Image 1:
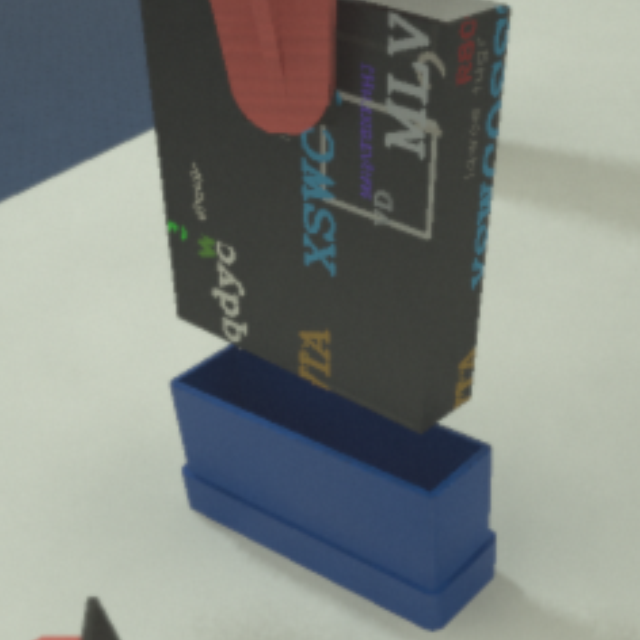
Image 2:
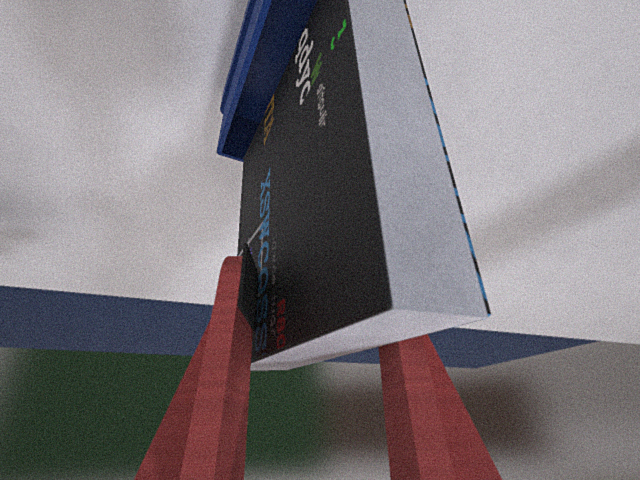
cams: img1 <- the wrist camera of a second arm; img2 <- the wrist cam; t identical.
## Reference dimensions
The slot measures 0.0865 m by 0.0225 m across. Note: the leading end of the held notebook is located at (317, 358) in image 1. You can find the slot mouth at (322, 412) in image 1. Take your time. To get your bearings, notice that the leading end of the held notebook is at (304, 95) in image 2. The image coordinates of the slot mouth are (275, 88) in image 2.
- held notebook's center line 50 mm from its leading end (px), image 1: (314, 168)
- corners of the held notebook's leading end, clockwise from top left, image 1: (179, 319), (230, 294), (468, 401), (421, 434)
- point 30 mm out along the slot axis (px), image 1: (312, 308)
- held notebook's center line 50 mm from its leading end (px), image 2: (309, 213)
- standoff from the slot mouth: 8.9 mm
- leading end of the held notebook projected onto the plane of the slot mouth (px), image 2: (304, 79)
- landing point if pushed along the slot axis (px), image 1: (320, 387)

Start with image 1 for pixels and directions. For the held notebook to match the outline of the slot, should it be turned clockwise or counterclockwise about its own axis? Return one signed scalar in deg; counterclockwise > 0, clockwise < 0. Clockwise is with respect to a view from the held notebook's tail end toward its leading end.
1

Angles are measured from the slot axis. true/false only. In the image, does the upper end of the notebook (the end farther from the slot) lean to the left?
false

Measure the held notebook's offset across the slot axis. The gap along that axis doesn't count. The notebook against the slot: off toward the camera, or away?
away

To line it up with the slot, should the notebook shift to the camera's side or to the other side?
the camera's side

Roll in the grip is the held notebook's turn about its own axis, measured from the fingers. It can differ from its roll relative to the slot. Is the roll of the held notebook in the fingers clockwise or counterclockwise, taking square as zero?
clockwise
